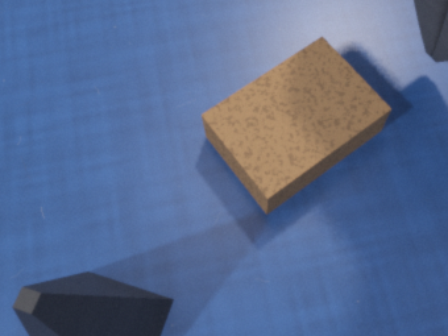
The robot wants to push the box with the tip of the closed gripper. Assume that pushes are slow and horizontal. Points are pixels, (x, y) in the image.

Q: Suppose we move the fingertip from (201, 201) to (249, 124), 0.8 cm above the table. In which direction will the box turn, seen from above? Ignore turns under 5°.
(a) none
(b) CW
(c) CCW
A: b
